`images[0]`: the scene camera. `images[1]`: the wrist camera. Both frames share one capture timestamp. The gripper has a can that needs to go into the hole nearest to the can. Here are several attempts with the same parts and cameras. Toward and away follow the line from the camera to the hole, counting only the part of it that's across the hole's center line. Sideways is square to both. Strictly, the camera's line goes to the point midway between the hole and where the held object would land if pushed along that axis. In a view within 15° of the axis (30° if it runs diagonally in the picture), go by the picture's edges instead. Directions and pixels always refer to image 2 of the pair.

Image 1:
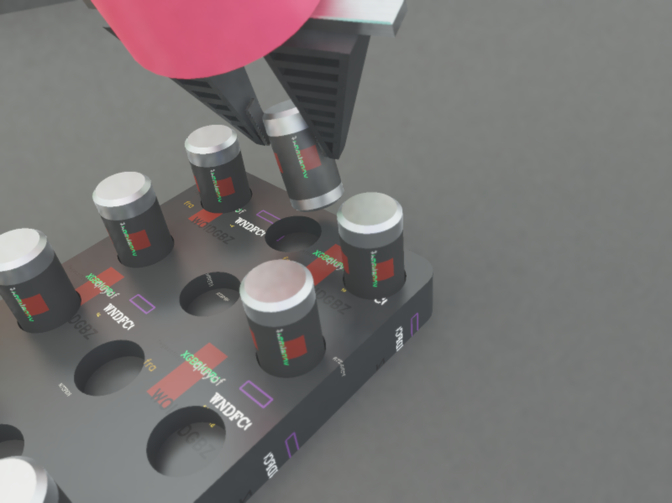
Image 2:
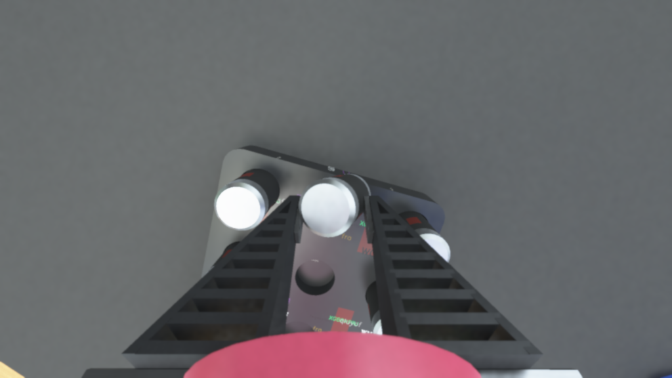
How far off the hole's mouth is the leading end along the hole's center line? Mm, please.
11.3 mm

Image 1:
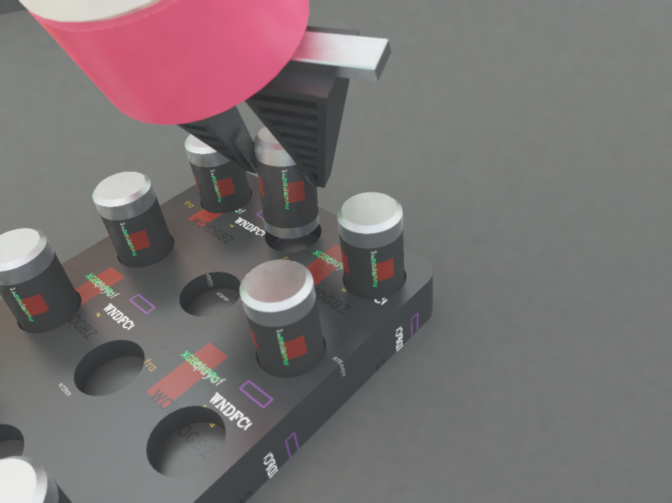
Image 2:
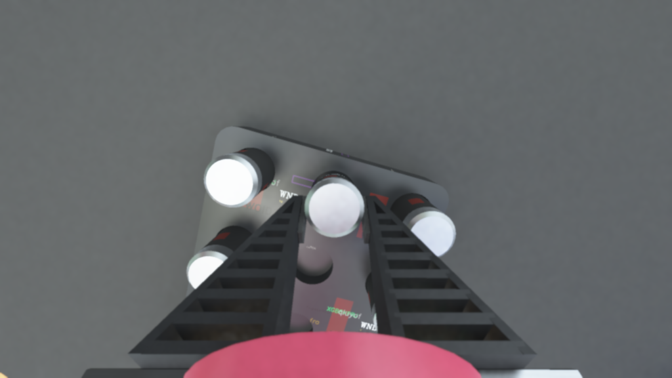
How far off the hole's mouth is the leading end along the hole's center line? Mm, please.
4.7 mm

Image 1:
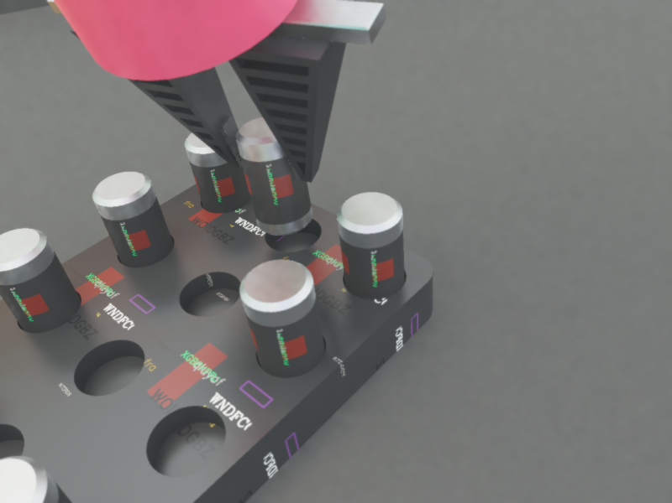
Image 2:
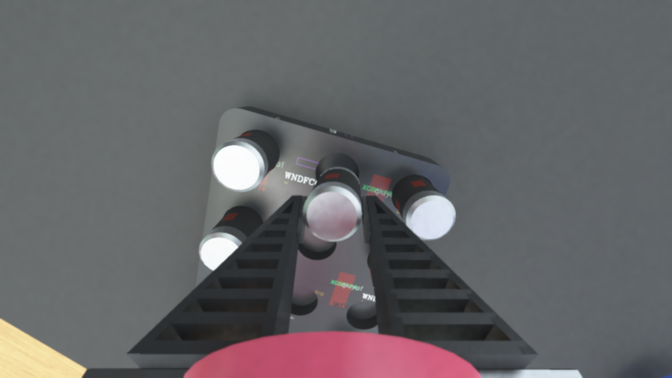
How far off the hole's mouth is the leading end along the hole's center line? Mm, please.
10.6 mm

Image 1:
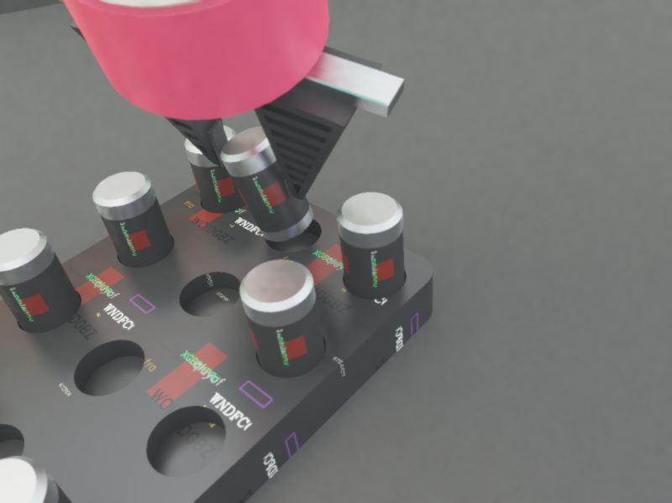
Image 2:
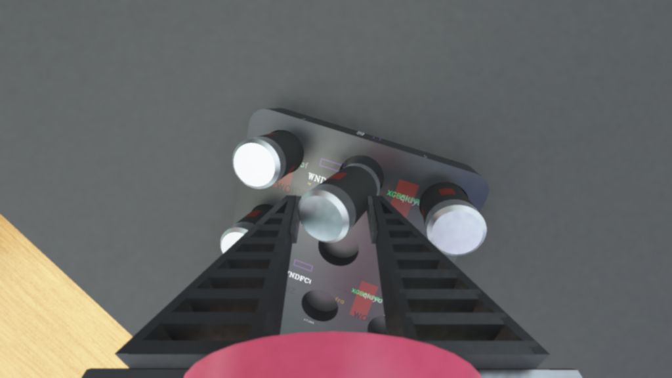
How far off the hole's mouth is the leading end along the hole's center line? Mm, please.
5.9 mm

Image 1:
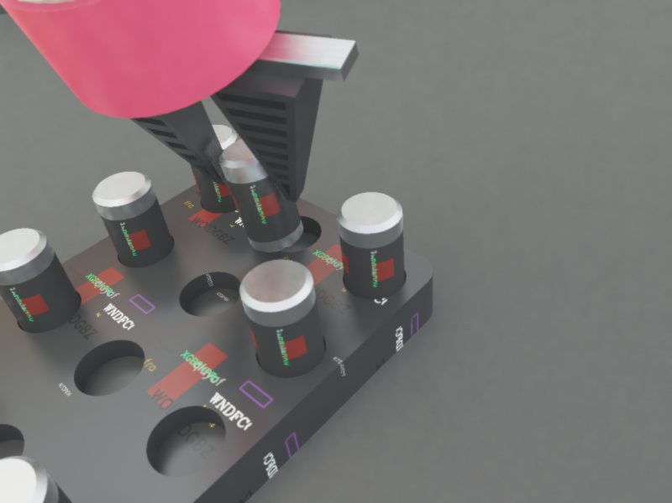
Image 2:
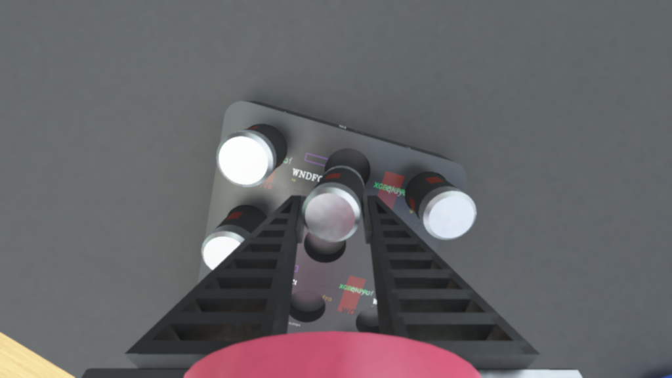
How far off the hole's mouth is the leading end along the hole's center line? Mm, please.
2.9 mm
